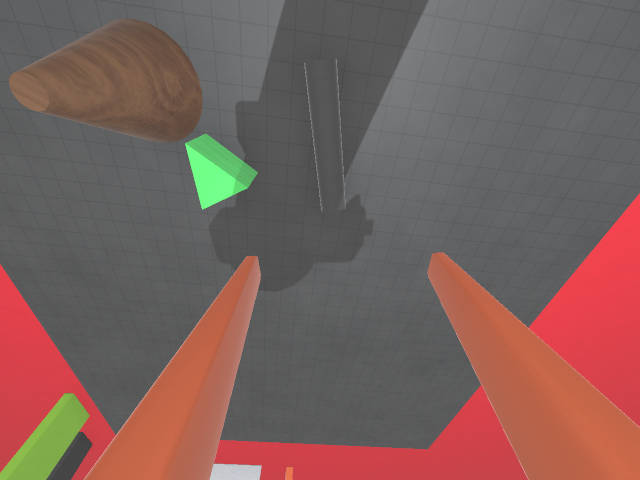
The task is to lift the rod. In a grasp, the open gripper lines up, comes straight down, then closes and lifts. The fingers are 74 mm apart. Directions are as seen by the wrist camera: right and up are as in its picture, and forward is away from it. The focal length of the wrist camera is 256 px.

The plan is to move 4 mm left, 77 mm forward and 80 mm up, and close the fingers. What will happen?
The fingers miss it, and close on air.

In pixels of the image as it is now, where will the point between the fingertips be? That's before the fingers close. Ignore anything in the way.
(328, 146)
